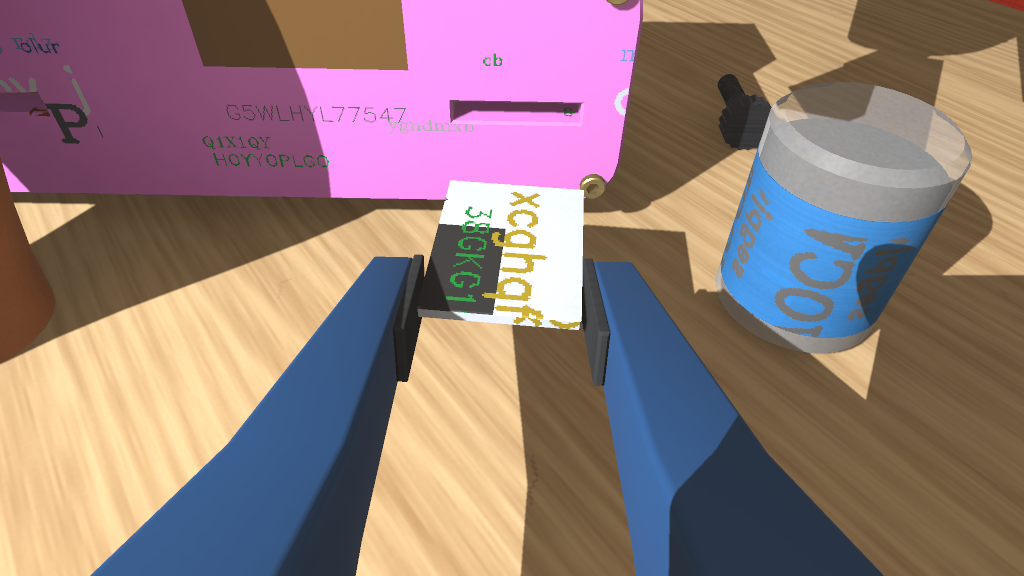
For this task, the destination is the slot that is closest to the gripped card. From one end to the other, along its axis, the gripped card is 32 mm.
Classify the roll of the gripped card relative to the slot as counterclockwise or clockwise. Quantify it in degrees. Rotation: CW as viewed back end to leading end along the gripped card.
0°
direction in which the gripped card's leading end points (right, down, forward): [0.09, -0.70, 0.71]
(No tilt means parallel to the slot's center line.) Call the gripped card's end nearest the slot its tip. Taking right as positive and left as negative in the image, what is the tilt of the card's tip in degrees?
5°
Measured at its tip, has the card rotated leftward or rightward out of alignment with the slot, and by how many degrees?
Rightward, 5°
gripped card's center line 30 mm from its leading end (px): [499, 309]
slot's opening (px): [516, 113]
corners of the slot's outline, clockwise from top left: [452, 102], [581, 105], [579, 123], [453, 121]
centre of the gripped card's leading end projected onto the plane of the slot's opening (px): [516, 121]
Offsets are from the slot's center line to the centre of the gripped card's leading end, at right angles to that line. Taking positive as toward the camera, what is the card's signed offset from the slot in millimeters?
-1.8 mm
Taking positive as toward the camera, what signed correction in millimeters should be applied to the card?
+1.8 mm
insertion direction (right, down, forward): [0.01, -0.70, 0.71]
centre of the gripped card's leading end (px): [516, 189]
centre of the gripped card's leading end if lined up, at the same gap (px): [516, 181]
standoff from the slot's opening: 23.7 mm
